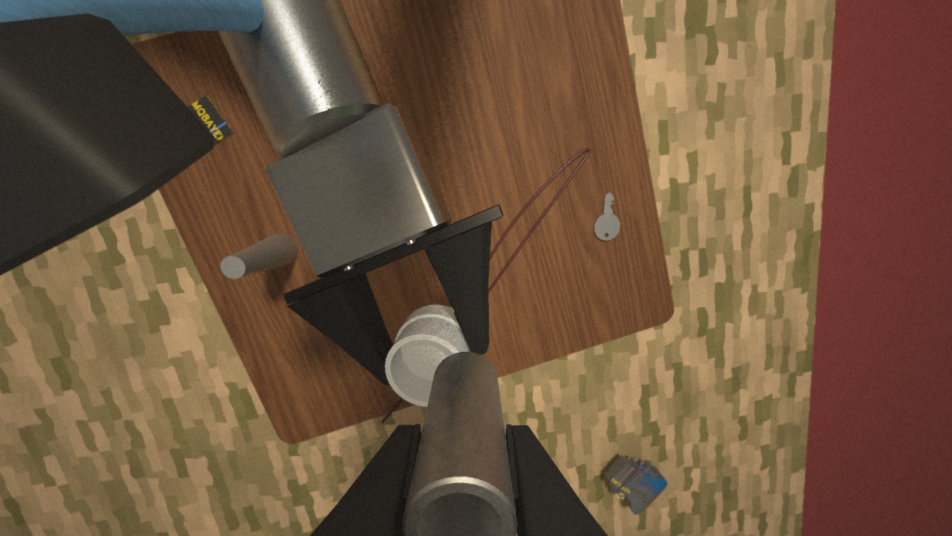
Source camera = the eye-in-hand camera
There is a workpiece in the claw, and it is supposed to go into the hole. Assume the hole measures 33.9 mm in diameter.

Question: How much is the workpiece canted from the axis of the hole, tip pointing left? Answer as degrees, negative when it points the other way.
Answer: 4
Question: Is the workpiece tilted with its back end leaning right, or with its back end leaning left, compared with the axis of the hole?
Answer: right
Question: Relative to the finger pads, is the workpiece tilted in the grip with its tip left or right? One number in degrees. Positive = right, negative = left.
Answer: 0
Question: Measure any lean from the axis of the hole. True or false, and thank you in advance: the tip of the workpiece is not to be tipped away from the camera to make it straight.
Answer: True
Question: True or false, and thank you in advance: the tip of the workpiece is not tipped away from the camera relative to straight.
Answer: False
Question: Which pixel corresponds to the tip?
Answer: (465, 381)
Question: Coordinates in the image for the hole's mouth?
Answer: (425, 371)
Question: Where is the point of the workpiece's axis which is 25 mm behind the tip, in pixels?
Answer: (464, 413)
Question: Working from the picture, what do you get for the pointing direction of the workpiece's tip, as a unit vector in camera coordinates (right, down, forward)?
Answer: [-0.01, -0.20, 0.98]
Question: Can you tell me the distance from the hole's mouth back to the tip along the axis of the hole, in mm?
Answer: 3
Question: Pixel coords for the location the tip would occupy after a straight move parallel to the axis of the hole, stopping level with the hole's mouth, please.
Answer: (466, 377)
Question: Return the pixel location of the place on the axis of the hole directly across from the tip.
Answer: (424, 375)
